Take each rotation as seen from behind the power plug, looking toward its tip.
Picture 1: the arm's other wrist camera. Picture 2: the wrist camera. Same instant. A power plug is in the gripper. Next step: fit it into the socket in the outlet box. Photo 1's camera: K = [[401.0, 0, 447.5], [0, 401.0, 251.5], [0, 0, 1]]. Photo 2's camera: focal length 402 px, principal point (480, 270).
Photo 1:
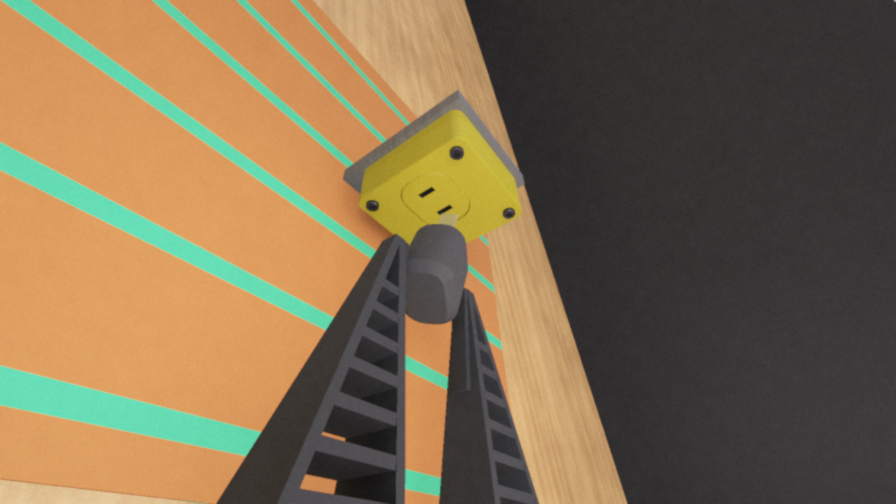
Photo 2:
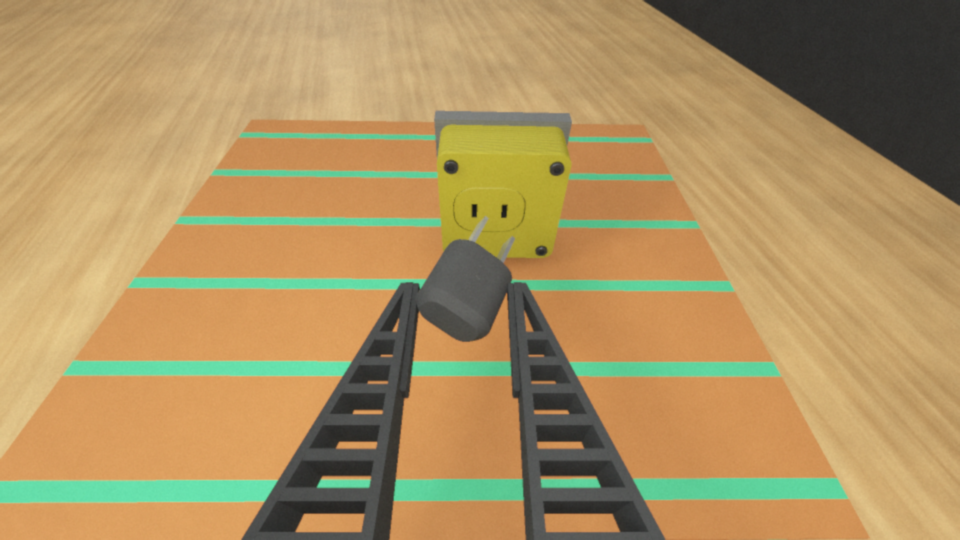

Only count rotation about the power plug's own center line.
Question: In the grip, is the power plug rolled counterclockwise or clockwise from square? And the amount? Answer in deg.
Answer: clockwise, 31°
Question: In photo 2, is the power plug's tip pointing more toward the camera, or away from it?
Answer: away
